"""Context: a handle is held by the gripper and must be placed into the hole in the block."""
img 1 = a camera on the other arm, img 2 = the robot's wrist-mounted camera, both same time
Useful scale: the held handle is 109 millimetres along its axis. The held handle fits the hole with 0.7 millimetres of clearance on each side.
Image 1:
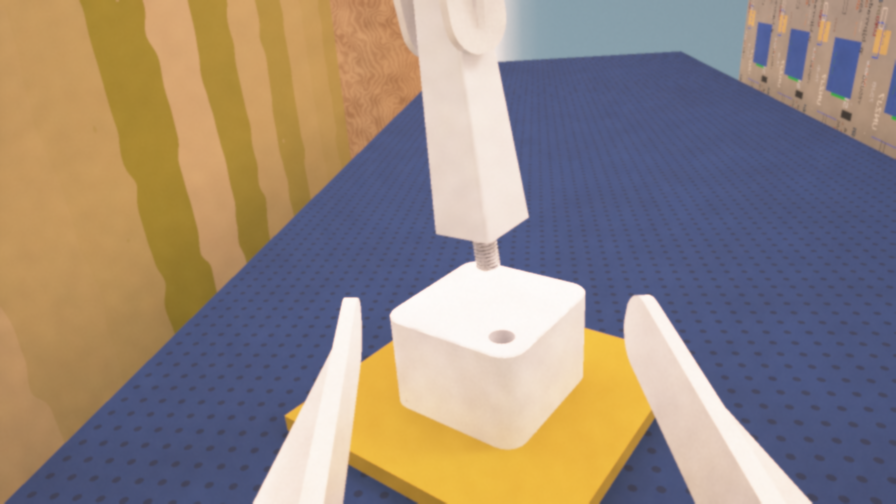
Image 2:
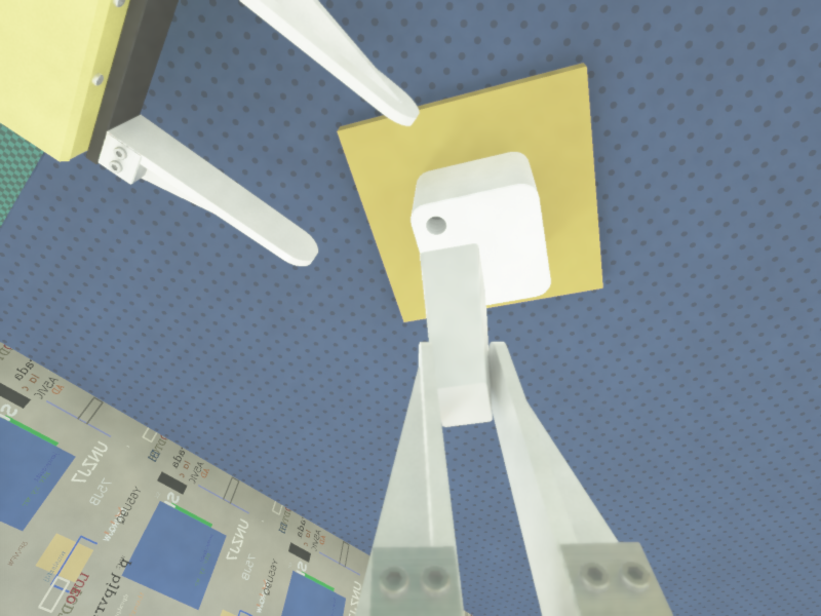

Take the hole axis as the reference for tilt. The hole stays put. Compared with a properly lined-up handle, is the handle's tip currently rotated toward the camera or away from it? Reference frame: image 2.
The tip is rotated 5.0° away from the camera.
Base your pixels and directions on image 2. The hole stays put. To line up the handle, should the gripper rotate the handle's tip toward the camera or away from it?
Rotate the tip 5.0° toward the camera.
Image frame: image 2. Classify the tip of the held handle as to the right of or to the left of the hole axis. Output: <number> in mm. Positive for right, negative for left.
8.8
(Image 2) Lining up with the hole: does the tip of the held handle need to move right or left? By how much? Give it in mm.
8.8 mm left
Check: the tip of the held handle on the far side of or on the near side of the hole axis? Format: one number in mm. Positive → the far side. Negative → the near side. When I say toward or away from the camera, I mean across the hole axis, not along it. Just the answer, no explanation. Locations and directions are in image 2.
1.8
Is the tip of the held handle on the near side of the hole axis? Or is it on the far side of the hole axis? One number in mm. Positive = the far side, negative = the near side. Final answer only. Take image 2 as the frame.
1.8
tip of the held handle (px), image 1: (488, 266)
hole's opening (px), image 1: (501, 336)
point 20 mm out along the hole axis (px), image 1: (500, 293)
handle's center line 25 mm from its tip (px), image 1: (479, 208)
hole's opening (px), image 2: (436, 225)
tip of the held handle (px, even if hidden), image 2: (451, 256)
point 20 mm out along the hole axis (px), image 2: (434, 244)
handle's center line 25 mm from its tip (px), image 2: (453, 280)
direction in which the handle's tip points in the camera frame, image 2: [0.03, -0.52, 0.85]
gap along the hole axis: 28.6 mm
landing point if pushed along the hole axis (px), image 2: (452, 229)
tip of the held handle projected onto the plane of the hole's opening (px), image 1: (490, 327)
